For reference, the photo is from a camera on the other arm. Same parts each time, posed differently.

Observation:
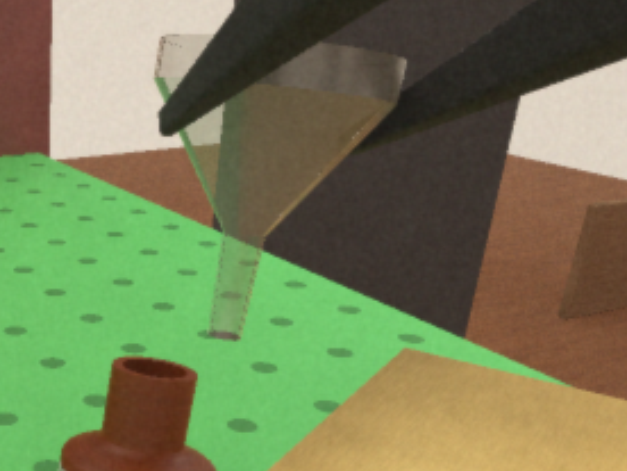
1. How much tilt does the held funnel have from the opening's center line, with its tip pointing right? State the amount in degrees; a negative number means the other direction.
0
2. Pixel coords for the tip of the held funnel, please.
[223, 336]
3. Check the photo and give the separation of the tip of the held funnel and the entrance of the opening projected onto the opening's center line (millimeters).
11.3

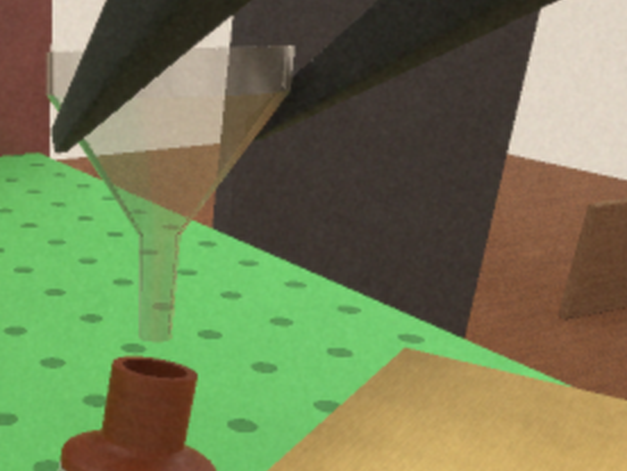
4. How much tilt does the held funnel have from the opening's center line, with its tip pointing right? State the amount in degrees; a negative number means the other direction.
7
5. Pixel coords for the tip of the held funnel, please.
[154, 337]
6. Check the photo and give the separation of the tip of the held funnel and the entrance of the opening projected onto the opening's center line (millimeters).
9.0

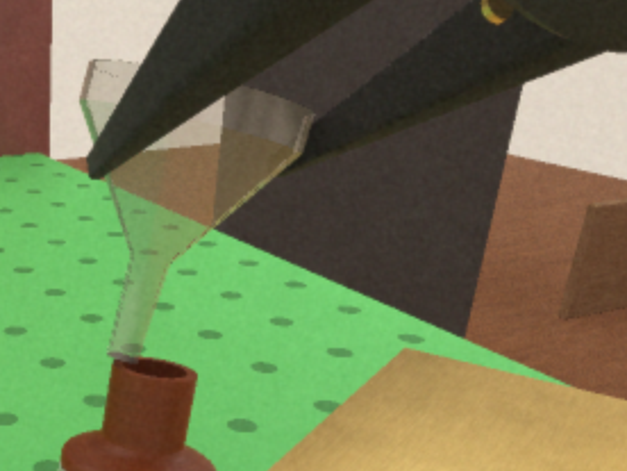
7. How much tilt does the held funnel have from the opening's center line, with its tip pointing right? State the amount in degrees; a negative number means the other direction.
-7
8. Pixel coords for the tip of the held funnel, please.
[121, 357]
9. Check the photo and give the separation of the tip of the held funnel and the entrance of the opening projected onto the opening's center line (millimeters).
0.7

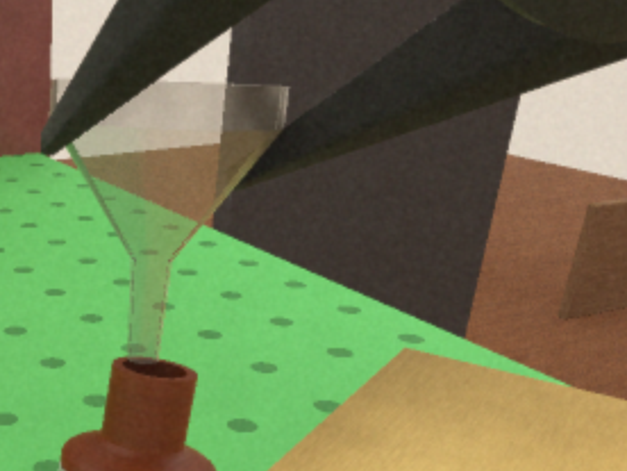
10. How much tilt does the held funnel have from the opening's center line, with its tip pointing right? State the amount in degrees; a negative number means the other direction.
4
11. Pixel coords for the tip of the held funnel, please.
[142, 359]
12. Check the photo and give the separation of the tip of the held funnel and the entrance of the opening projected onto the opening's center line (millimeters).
0.9
